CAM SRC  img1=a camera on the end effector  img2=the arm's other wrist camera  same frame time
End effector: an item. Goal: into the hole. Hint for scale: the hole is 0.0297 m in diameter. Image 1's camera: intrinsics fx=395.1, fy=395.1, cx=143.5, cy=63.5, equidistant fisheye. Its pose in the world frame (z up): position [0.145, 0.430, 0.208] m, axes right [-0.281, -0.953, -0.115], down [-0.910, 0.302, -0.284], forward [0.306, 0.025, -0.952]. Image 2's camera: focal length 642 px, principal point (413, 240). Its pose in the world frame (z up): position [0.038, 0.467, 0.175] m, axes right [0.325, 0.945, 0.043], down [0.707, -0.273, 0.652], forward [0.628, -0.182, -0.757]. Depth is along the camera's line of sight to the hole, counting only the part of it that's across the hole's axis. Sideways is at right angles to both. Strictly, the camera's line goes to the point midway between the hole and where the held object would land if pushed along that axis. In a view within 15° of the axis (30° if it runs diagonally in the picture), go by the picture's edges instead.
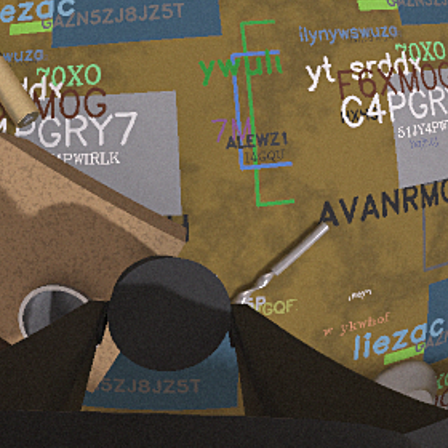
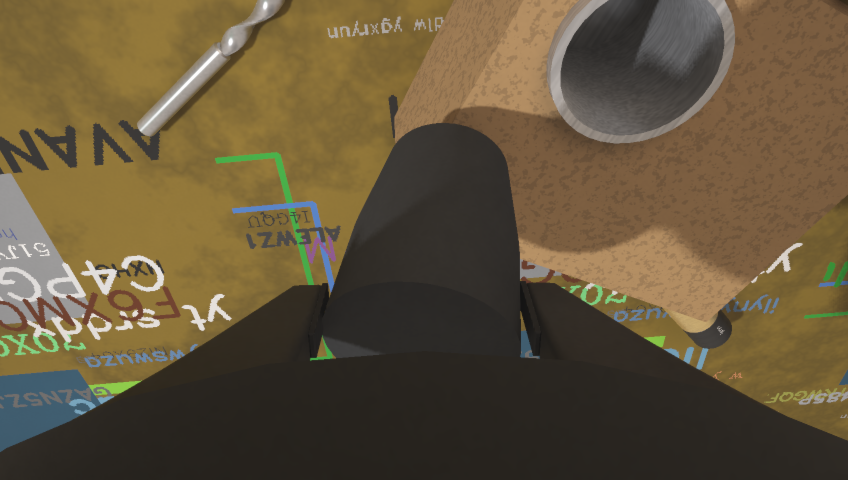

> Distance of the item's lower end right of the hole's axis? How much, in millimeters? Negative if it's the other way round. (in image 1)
21.2
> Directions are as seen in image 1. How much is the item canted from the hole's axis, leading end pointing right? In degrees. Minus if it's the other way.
-6
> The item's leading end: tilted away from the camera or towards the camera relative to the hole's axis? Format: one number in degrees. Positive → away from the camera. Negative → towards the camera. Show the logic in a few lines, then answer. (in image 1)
Leading end at (153, 291)
30 mm back along its center line: (165, 308)
If it were straight, that would be at (143, 319)
The difference has a component of 19.8 px towards the camera
At about 3.32 px/mm, that's 19.8 / 3.32 = 6.0 mm
Its rear end leans asin(6.0 / 30) = 12° that way, so its leading end points away from the camera
Final answer: 12
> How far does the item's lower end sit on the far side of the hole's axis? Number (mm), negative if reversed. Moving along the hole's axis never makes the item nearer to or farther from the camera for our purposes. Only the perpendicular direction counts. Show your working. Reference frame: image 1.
Image 1: leading end at (153, 291), hole at (58, 325)
Image 2: leading end at (447, 171), hole at (641, 65)
Let g be the gap along the axis, d the offset away from image 1's camera, and s the offset to the right in image 1
s ≈ 21.2 mm
In image 1 it looks -30.8 mm out along the axis: 0.47 g + 0.87 d - 0.12 s = -30.8
In image 2 it looks -5.0 mm out along the axis: 0.54 g - 0.28 d - 0.79 s = -5.0
Solving: g = 3.8 mm, d = -34.6 mm
Final answer: -34.6
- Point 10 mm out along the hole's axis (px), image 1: (49, 334)
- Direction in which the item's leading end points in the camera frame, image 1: [-0.08, 0.39, 0.92]
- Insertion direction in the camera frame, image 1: [0.12, 0.28, 0.95]
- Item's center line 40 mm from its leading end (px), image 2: (420, 341)
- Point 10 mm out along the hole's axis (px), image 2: (659, 91)
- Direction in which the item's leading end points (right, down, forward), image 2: [0.14, -0.74, 0.66]
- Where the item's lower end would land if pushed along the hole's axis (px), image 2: (446, 160)
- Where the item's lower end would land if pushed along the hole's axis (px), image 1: (154, 288)
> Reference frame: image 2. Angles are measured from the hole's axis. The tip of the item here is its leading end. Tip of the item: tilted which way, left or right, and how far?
13° to the right
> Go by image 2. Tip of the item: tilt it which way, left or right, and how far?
13° to the left
